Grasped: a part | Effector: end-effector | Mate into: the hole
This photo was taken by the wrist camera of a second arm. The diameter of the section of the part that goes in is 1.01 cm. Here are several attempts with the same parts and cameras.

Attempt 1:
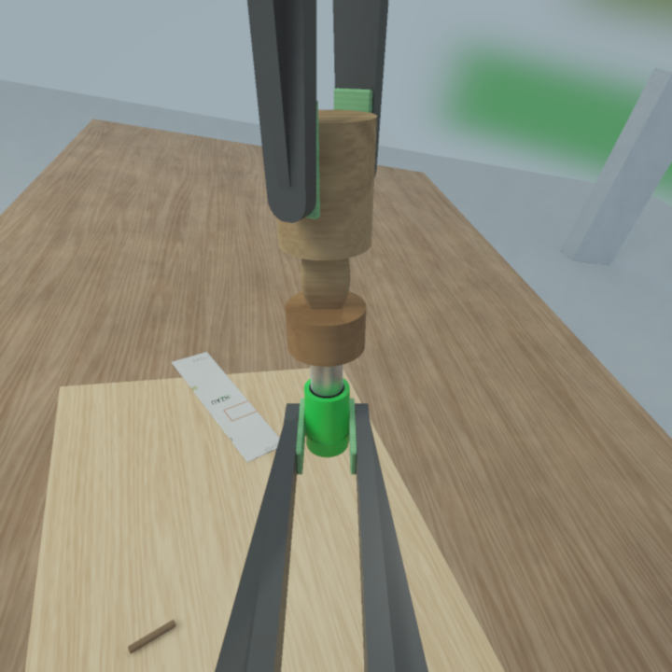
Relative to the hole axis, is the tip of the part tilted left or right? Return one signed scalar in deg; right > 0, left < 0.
0
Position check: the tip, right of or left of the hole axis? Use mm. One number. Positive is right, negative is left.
0.0
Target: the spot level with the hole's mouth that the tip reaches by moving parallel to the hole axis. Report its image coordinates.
[326, 387]
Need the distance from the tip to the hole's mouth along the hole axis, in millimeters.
0.1

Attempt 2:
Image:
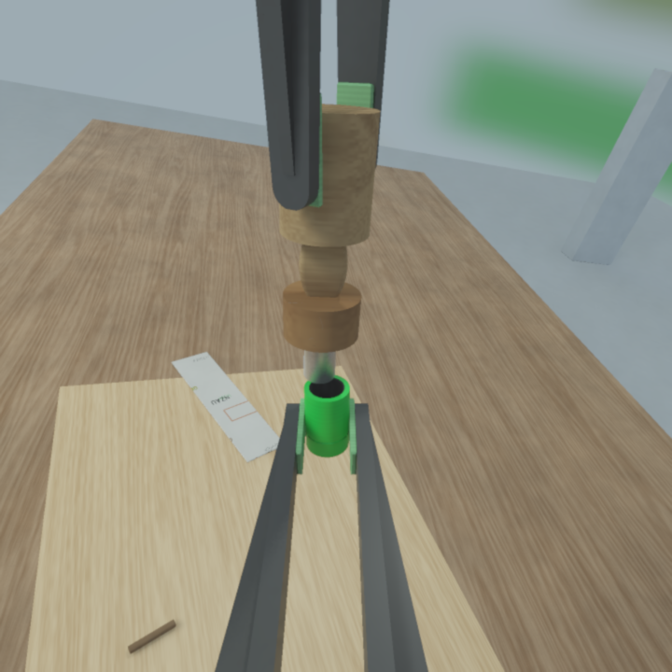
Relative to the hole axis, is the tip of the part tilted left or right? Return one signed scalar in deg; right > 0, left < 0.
-3
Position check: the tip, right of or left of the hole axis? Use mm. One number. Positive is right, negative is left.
-2.4
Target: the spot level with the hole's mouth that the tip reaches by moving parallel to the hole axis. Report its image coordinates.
[319, 377]
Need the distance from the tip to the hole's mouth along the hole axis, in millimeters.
1.1

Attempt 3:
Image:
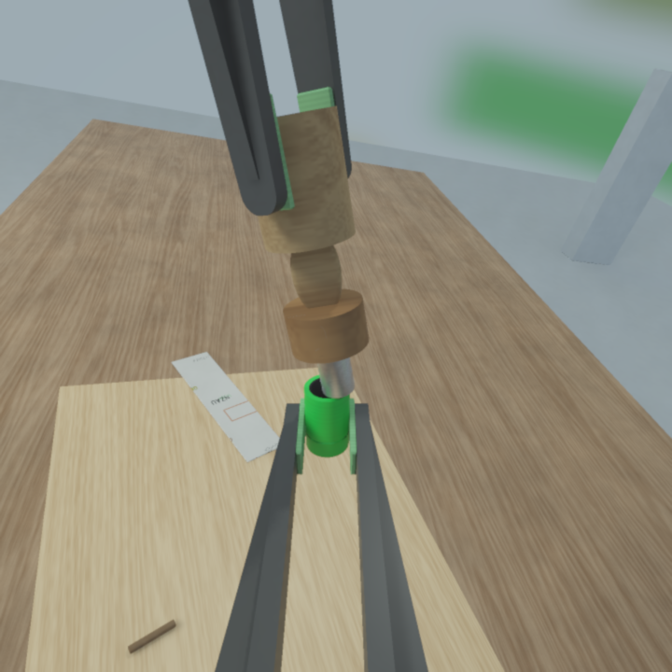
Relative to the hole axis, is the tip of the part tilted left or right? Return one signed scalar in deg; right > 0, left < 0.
9
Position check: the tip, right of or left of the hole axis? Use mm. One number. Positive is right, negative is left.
3.8
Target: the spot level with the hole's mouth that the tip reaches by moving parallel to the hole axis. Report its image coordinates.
[339, 392]
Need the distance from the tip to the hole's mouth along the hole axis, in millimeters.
1.1

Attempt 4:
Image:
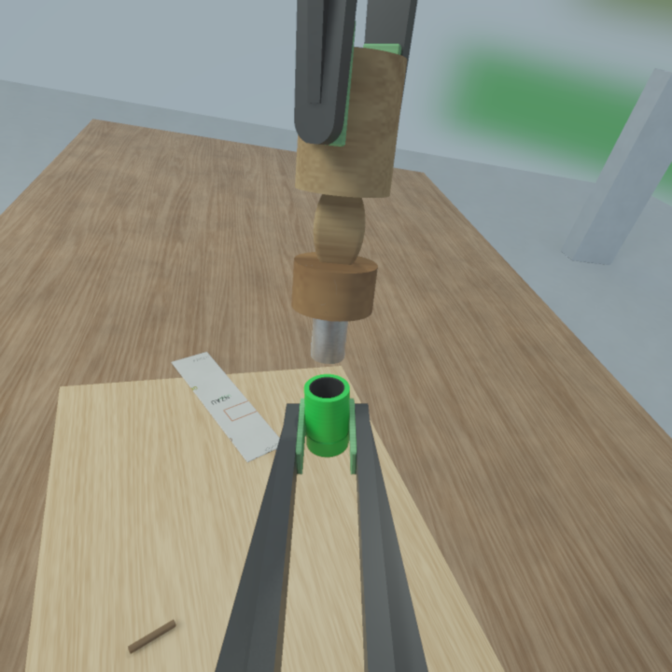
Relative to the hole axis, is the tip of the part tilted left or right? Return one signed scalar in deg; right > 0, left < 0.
-5
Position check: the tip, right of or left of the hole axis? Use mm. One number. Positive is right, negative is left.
0.3
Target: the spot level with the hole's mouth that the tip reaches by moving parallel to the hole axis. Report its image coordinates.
[327, 392]
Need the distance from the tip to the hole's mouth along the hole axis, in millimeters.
13.2

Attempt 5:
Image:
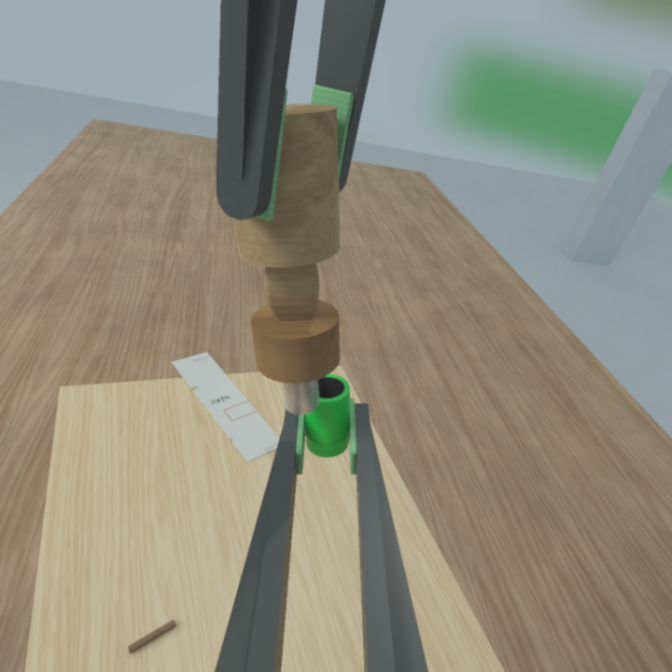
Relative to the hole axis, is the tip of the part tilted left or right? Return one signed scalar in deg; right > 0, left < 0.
2
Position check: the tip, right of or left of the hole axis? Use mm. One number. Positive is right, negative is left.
-7.7
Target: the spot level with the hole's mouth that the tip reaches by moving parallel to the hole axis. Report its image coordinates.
[302, 411]
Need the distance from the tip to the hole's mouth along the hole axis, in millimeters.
2.6

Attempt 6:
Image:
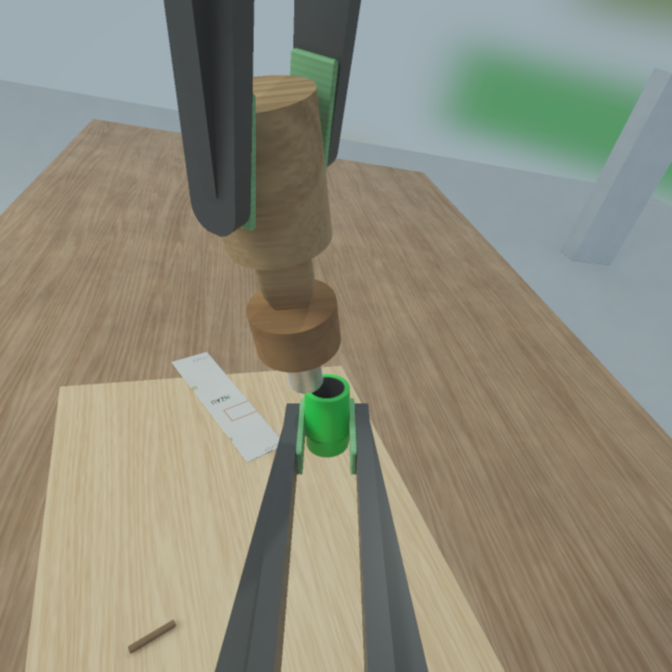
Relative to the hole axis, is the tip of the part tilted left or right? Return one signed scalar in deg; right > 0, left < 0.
6
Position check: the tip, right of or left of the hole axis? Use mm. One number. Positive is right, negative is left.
-6.2
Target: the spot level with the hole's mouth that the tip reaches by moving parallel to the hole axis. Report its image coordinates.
[307, 403]
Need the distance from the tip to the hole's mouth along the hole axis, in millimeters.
8.1

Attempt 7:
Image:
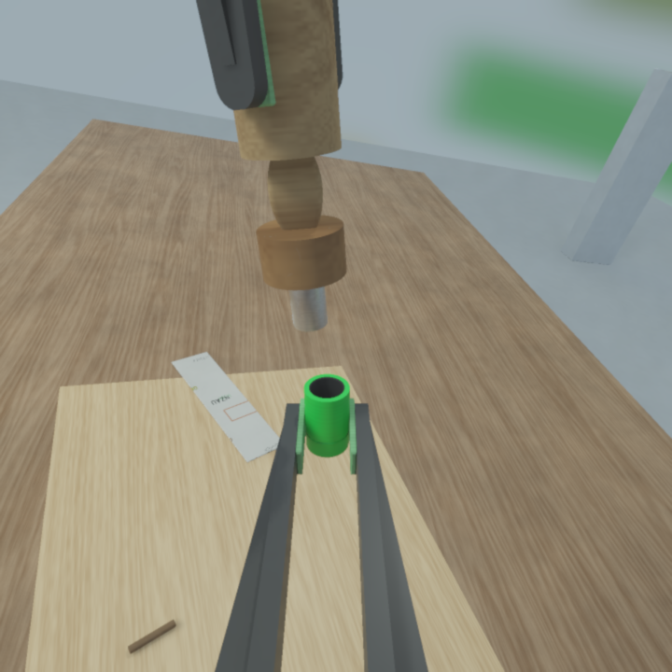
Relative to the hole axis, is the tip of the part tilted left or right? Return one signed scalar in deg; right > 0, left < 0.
4
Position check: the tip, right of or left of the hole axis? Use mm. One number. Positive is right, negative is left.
-4.5
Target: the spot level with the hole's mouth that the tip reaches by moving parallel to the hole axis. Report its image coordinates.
[312, 386]
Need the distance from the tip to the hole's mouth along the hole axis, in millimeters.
22.8

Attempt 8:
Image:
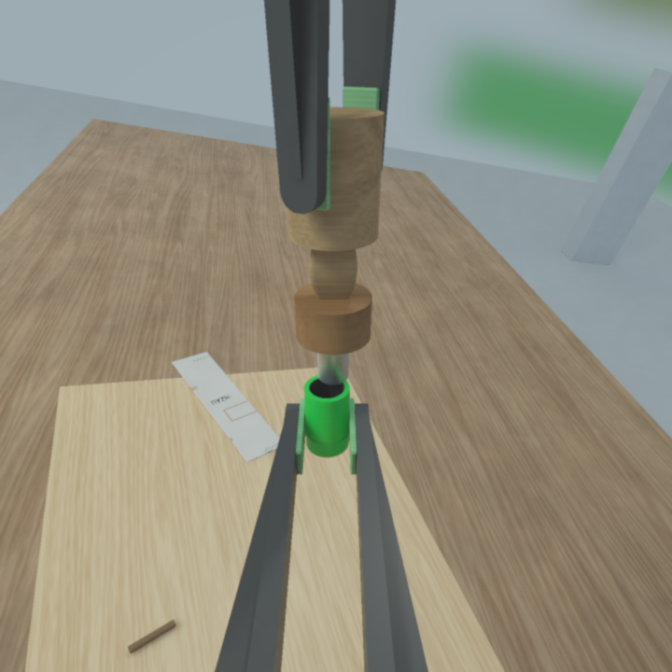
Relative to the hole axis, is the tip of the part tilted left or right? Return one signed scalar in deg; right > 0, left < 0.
0
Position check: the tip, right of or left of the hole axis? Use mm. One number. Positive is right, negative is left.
2.1
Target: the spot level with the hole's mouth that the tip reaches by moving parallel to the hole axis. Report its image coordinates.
[333, 376]
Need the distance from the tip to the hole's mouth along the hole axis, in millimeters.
0.2
